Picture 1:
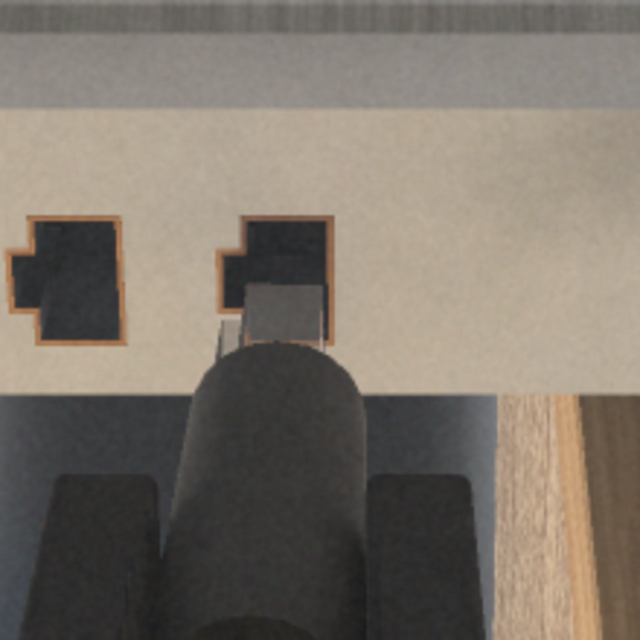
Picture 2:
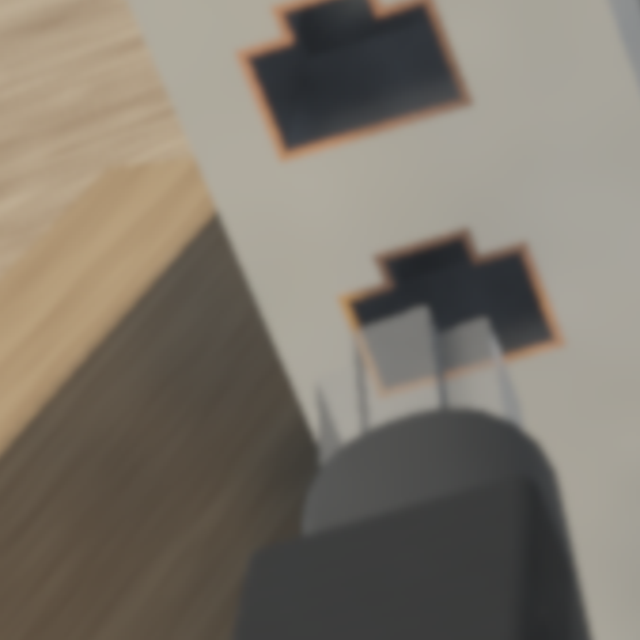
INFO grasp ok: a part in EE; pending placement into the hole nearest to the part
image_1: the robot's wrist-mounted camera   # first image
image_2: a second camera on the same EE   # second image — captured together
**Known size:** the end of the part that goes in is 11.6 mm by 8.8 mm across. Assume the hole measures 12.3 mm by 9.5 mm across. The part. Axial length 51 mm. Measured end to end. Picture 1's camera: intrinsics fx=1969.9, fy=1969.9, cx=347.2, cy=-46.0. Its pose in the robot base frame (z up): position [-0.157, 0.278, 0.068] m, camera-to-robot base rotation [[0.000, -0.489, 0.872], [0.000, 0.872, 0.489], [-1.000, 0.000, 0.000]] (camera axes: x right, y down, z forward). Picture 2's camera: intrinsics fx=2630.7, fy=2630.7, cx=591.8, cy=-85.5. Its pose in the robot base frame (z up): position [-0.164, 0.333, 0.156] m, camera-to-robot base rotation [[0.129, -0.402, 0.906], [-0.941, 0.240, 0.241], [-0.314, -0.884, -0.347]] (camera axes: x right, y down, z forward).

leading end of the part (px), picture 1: (285, 345)
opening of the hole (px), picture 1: (287, 281)
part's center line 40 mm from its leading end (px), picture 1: (261, 603)
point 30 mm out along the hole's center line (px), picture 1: (276, 487)
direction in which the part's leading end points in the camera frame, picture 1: [0.01, -0.24, 0.97]
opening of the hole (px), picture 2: (452, 320)
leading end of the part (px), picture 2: (418, 388)
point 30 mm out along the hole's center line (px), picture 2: (425, 591)
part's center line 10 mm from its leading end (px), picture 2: (428, 467)
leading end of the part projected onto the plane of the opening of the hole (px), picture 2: (425, 329)
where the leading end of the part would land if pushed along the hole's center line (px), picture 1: (288, 300)
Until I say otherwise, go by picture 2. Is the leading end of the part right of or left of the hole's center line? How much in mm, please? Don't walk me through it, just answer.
left, 2 mm
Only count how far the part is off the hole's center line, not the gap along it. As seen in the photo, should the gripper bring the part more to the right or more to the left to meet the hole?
It should bring it more to the right.
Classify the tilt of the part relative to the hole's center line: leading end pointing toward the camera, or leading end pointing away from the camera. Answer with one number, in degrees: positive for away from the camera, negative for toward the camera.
+4
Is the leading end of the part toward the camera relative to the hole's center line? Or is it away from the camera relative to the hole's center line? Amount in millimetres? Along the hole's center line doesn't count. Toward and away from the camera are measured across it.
away, 1 mm
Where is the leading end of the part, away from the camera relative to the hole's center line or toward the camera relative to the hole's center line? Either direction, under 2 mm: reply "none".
none
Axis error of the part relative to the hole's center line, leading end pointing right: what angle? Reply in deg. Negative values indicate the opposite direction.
-7
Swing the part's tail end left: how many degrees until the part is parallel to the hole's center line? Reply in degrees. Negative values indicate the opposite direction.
+7
